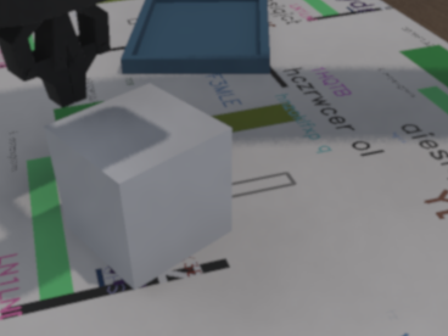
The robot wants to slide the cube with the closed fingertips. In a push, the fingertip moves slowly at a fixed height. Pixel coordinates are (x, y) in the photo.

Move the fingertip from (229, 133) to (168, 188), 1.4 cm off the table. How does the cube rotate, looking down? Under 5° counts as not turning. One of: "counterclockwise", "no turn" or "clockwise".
no turn
